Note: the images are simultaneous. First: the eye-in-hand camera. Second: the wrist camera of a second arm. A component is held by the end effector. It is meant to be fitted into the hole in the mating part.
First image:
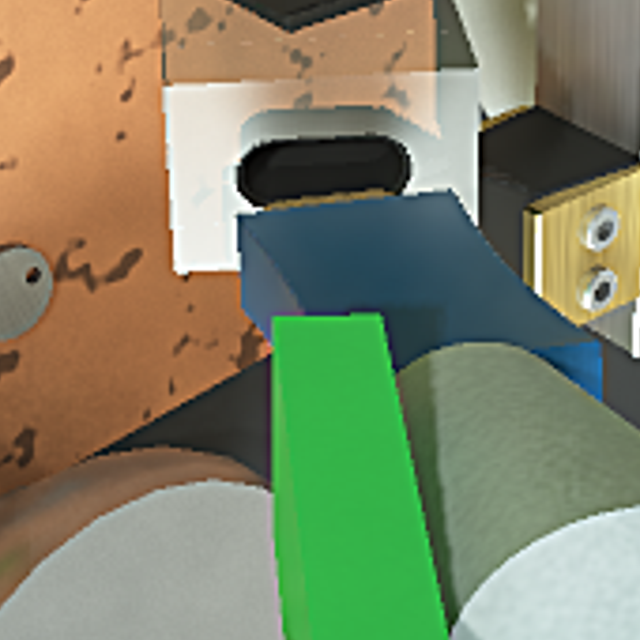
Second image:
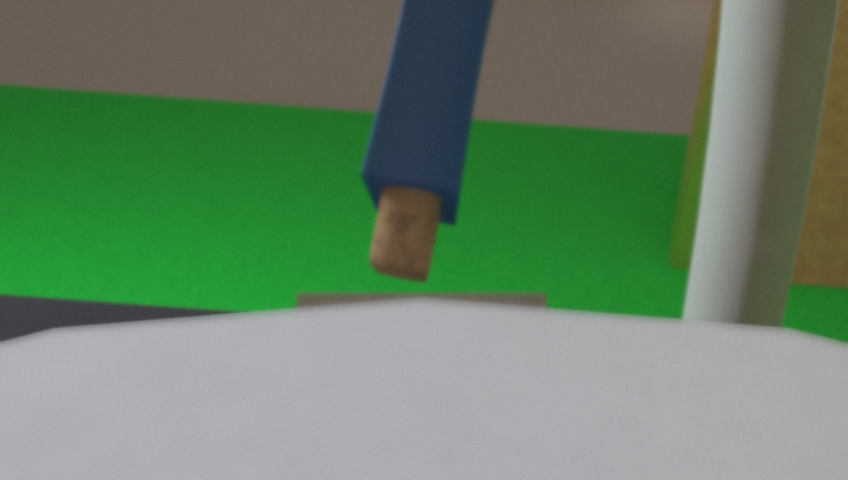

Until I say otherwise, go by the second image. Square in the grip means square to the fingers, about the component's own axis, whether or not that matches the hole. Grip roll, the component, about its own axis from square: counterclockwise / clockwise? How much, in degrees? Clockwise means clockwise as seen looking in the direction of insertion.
3° counterclockwise
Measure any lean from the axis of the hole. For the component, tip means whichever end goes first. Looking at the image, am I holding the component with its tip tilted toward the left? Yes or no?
Yes
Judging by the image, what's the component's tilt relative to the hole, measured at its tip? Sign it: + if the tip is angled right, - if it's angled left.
-11°
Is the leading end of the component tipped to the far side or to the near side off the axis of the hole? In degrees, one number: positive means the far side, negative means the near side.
9
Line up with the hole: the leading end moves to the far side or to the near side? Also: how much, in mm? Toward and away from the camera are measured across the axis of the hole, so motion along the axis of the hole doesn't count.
0.1 mm to the near side
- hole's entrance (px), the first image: [323, 172]
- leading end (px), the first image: [328, 222]
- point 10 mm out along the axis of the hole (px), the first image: [333, 228]
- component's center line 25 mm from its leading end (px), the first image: [403, 326]
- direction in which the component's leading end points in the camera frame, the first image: [-0.14, -0.20, 0.97]
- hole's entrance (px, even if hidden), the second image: [421, 326]
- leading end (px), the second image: [399, 273]
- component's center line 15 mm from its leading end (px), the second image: [427, 130]
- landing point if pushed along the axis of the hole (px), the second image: [398, 326]
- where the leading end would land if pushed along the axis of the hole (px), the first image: [323, 193]
